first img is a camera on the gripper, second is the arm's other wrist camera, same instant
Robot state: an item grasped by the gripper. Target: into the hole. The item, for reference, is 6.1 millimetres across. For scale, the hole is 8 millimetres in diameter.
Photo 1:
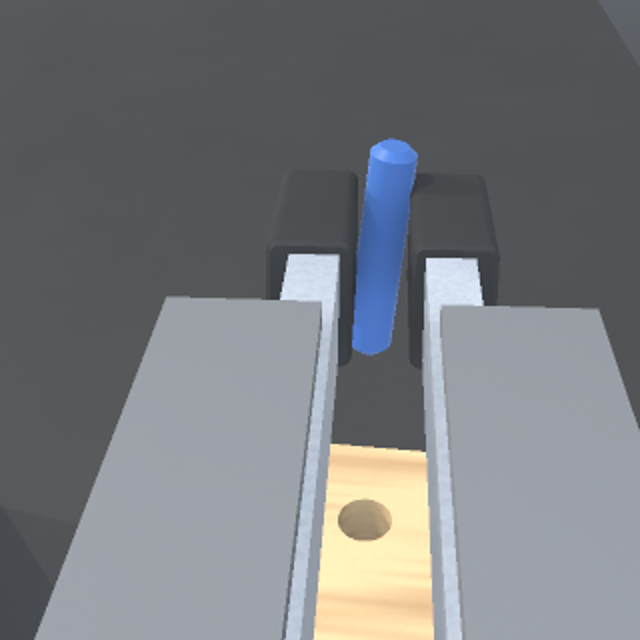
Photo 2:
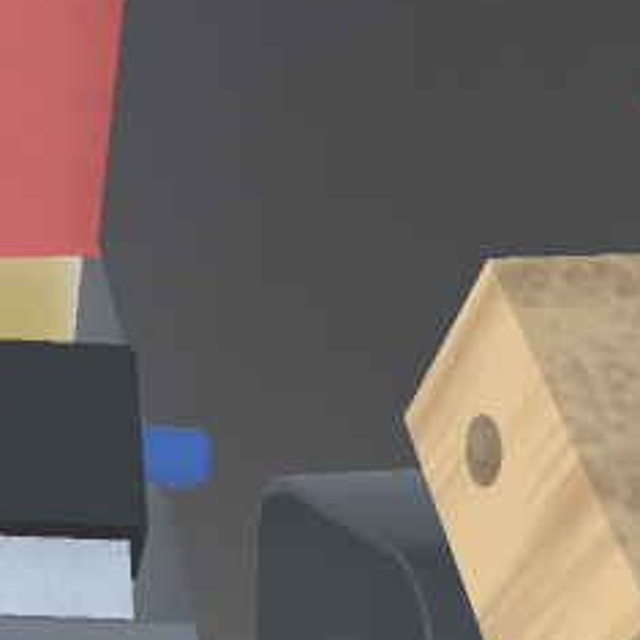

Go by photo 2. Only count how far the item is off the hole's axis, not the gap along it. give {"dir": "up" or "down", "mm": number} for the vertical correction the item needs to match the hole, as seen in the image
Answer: {"dir": "down", "mm": 0.6}

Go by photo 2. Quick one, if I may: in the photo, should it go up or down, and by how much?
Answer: Down, 0.6 mm

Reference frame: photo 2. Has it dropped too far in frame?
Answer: No

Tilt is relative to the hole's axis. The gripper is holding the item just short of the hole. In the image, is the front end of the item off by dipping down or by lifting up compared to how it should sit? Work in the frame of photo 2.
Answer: down

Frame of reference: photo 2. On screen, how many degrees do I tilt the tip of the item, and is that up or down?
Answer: 6.5°, up

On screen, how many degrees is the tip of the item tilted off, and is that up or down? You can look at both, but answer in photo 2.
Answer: 6.5°, down
